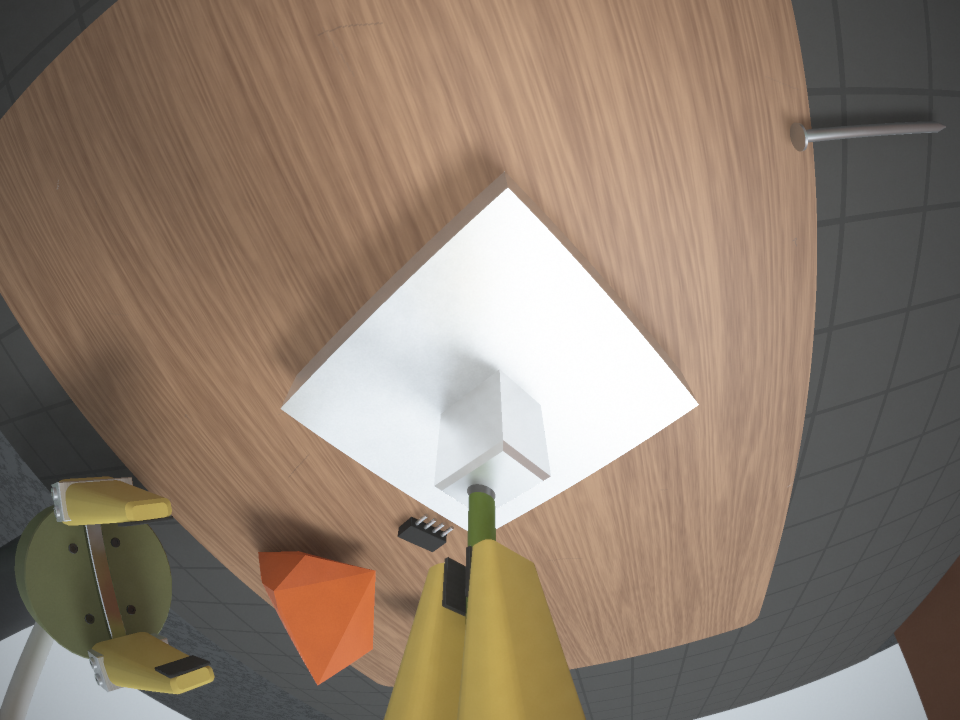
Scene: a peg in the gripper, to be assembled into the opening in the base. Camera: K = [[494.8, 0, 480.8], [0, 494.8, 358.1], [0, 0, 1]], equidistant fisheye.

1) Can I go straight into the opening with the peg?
Yes. It's lined up and straight, so slide it straight in.
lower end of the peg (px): (481, 500)
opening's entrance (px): (481, 493)
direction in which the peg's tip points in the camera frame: [0.00, -0.56, 0.83]
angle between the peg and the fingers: 0 degrees
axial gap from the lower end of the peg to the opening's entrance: 2.7 mm
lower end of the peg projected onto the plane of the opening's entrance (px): (481, 493)
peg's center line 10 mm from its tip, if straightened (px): (481, 528)
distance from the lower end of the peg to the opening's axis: 0.2 mm
